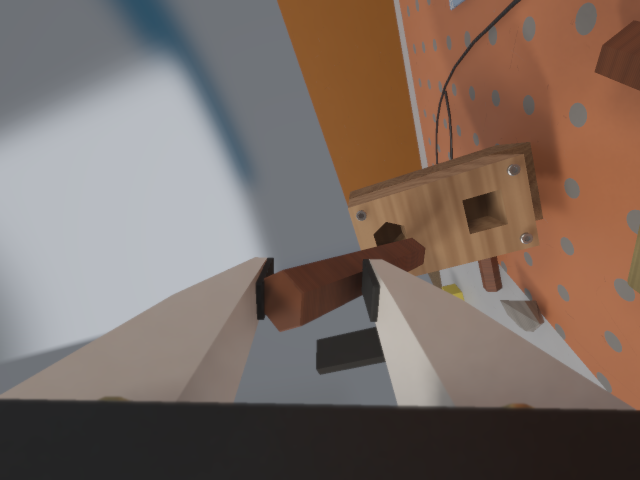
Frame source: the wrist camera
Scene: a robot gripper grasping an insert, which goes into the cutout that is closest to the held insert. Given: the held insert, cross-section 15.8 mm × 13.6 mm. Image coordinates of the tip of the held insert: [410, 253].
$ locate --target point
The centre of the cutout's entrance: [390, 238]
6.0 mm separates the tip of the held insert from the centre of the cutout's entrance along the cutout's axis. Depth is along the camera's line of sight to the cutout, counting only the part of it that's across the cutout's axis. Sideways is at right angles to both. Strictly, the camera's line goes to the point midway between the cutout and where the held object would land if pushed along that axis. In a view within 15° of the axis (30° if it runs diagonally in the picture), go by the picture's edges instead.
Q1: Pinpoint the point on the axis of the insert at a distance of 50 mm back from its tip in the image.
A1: [362, 271]
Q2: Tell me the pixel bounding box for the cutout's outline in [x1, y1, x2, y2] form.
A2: [373, 222, 408, 254]
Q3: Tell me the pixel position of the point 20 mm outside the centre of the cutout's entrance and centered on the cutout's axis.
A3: [396, 250]
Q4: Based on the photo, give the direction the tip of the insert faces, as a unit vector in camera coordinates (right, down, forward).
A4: [0.60, -0.08, 0.80]
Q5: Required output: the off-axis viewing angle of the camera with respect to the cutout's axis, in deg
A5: 17°
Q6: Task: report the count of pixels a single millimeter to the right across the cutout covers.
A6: 2.0
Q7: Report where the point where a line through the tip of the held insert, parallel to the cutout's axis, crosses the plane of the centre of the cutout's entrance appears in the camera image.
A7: [408, 249]
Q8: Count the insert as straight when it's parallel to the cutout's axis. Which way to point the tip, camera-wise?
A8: Toward the camera.
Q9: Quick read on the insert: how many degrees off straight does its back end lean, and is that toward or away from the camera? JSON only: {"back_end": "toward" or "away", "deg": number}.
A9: {"back_end": "toward", "deg": 22}
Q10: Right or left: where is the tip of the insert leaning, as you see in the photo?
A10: right
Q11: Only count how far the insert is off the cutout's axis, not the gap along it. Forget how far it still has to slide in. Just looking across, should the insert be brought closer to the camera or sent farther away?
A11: closer
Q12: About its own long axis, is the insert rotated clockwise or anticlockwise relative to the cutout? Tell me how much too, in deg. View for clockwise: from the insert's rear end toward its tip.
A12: clockwise, 20°
